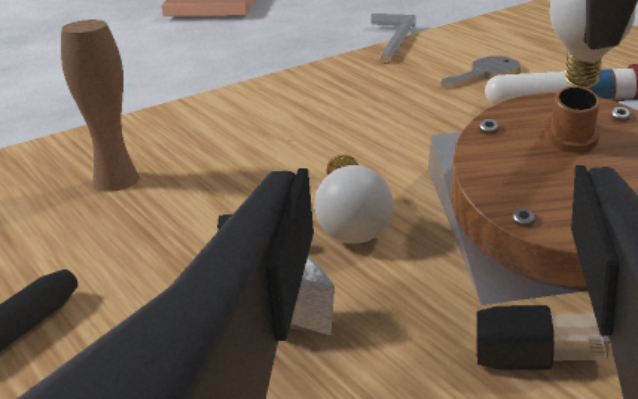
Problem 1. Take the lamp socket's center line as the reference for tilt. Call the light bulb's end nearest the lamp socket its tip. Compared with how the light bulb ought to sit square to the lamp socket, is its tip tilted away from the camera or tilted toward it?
Away from the camera
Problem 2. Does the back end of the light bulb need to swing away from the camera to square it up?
Yes
